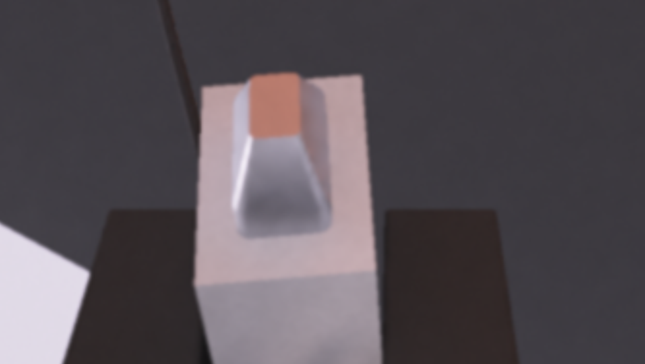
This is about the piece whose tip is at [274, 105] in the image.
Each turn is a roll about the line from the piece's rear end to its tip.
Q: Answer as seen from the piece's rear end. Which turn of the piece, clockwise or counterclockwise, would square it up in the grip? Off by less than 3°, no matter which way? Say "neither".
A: counterclockwise
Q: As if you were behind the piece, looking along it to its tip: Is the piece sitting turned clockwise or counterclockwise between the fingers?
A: clockwise
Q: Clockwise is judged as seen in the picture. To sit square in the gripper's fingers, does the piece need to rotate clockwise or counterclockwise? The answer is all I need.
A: clockwise
